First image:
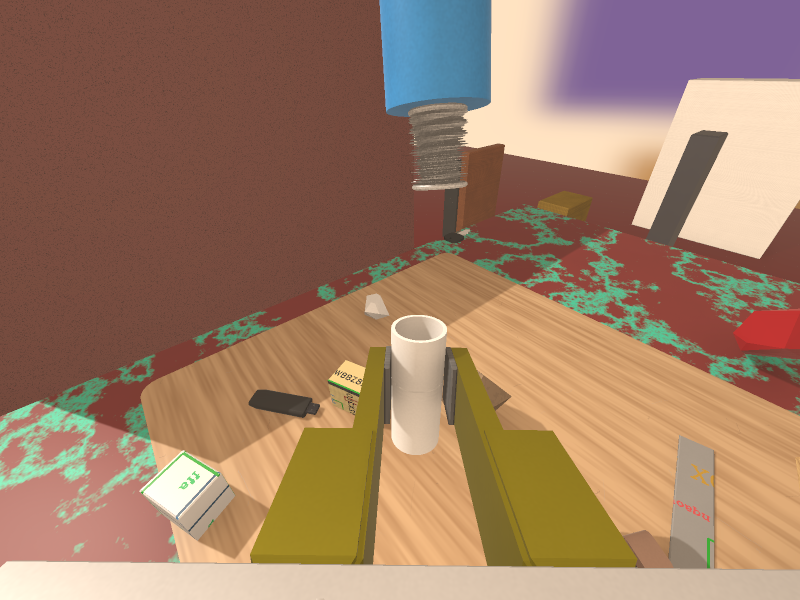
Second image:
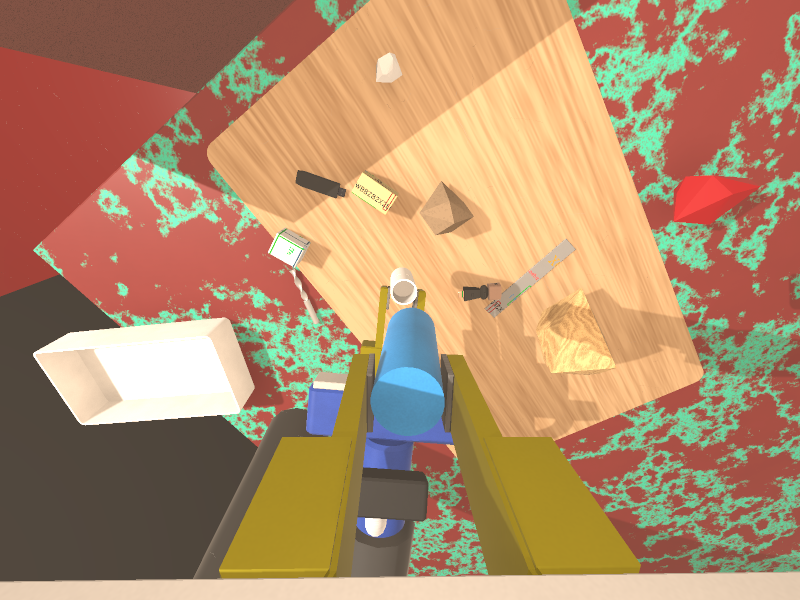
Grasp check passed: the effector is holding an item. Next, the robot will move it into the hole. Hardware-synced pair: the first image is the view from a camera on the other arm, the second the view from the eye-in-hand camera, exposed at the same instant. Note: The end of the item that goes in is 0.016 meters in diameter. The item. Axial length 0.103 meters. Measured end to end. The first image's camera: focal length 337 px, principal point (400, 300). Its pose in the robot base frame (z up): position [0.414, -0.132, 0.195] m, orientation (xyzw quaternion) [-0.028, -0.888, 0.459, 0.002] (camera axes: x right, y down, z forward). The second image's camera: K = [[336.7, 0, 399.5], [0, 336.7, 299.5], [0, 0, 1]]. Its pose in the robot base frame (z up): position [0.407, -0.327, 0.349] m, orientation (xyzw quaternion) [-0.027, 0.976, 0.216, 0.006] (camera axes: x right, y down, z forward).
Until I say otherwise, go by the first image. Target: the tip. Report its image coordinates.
(439, 188)
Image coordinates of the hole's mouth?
(419, 327)
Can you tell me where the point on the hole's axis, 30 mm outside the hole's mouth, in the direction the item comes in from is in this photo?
(422, 247)
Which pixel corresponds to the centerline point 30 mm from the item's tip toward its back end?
(436, 61)
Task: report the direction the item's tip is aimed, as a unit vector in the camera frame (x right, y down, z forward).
[0.07, 0.93, 0.36]
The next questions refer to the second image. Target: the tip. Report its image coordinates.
(411, 322)
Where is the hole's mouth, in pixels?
(403, 292)
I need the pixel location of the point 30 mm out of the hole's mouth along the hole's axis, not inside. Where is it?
(405, 302)
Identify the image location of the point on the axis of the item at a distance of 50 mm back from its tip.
(410, 348)
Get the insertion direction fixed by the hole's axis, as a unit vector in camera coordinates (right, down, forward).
[-0.02, -0.26, 0.97]
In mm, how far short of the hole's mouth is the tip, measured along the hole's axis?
49 mm
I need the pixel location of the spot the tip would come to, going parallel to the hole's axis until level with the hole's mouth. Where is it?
(407, 301)
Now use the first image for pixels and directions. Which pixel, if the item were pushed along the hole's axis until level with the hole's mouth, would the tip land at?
(431, 337)
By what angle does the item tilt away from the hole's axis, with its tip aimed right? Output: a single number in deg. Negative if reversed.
5
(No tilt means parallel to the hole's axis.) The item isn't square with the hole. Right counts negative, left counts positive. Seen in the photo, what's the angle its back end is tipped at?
5°
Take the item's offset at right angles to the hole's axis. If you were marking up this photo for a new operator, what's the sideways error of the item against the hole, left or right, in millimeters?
Right, 4 mm
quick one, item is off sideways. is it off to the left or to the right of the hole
to the right
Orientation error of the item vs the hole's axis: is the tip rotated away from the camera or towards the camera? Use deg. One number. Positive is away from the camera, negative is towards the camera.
-4
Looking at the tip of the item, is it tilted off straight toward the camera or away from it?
Toward
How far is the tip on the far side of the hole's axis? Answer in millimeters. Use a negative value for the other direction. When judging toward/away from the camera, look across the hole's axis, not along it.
-7
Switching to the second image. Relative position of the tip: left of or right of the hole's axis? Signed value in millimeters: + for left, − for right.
-3
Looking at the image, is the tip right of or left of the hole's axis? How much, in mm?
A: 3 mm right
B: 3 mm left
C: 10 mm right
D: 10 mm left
A
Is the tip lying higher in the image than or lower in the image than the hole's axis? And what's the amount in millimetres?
lower, 7 mm
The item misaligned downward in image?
Yes
